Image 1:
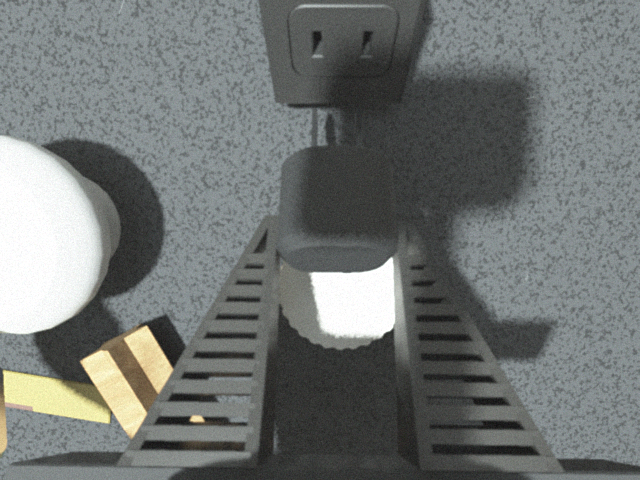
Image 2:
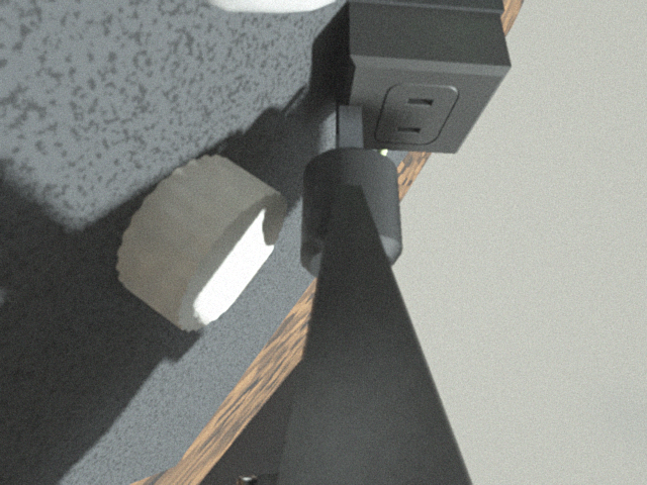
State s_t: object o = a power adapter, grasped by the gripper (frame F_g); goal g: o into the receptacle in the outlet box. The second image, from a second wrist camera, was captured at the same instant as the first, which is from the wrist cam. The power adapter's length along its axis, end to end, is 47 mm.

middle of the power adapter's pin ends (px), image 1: (336, 114)
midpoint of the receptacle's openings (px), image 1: (342, 44)
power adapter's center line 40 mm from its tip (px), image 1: (336, 236)
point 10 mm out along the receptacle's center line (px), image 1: (342, 74)
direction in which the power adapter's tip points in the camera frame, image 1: [0.01, -0.93, 0.38]
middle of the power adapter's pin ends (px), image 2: (347, 121)
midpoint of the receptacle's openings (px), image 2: (413, 117)
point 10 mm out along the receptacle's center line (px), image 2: (415, 143)
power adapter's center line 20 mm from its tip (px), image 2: (348, 178)
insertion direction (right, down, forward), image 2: [0.01, -0.93, 0.38]
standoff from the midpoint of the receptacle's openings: 4.2 mm
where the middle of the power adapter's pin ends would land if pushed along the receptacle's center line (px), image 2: (347, 110)
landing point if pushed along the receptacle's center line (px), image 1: (336, 103)
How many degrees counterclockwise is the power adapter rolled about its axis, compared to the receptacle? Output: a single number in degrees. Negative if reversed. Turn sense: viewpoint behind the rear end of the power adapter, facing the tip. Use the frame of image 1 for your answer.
0
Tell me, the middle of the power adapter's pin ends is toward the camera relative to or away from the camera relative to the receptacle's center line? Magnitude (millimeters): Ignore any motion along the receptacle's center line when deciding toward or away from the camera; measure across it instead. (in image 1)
away, 20.8 mm
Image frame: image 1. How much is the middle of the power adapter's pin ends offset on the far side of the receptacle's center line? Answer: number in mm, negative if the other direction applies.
20.8
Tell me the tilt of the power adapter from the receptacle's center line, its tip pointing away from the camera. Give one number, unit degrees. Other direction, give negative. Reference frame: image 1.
0
